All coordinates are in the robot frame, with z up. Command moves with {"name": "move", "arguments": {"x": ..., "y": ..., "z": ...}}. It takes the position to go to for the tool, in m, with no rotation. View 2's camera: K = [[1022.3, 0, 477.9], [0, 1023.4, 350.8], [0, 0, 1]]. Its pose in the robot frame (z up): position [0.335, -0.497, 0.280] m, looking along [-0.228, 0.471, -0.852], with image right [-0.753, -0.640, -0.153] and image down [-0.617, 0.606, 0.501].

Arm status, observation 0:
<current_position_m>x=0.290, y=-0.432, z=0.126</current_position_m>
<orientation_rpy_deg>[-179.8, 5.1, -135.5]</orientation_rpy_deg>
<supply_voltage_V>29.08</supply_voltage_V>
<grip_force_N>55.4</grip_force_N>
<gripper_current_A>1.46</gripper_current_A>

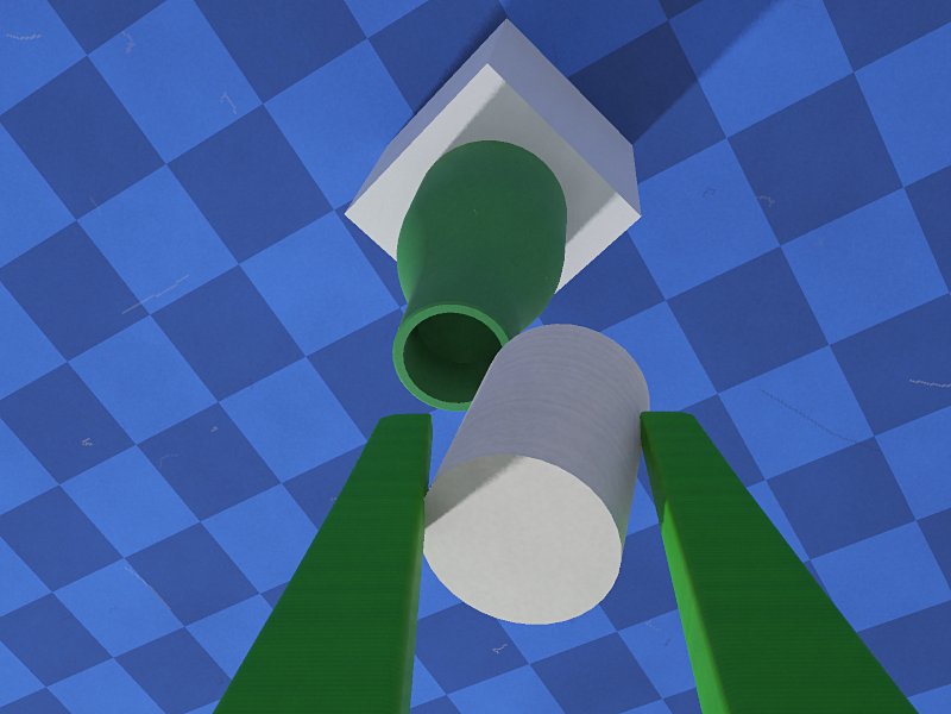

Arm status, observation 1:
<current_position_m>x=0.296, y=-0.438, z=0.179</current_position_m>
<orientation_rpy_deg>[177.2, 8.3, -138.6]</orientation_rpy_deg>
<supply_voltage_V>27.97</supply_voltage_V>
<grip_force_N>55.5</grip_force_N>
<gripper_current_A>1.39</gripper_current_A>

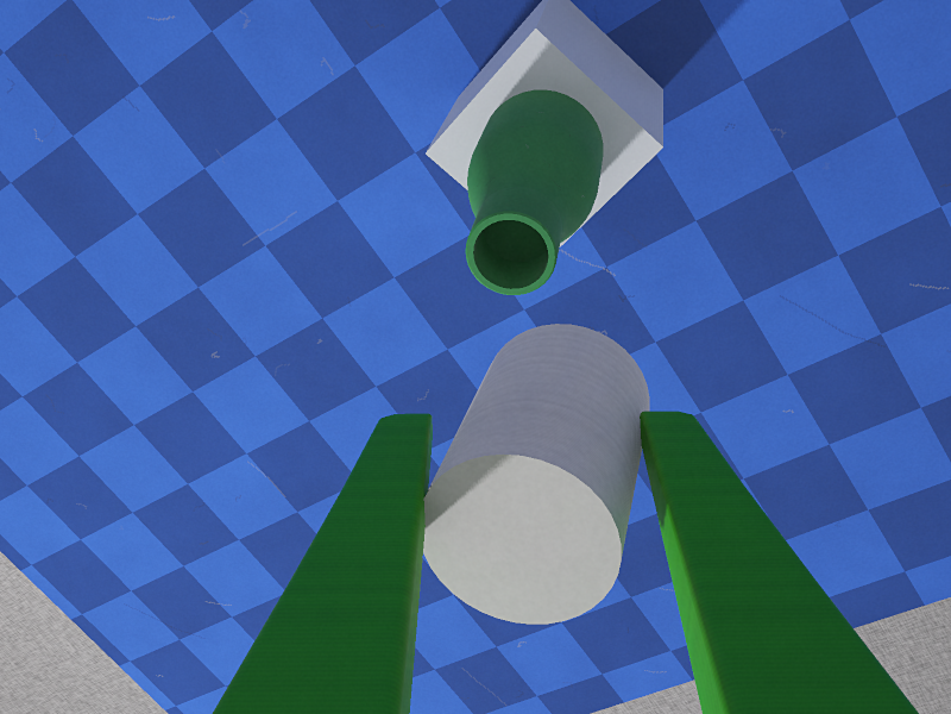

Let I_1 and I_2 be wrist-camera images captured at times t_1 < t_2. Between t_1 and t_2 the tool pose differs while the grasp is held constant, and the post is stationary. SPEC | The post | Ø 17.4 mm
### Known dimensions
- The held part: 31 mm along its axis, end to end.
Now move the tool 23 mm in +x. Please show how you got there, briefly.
Now at x=0.296, y=-0.438, z=0.179
Move by x=0.023, y=0.000, z=0.000
x: 0.296 + 0.023 = 0.319
y: -0.438 + 0.000 = -0.438
z: 0.179 + 0.000 = 0.179
=> {"name": "move", "arguments": {"x": 0.319, "y": -0.438, "z": 0.179}}
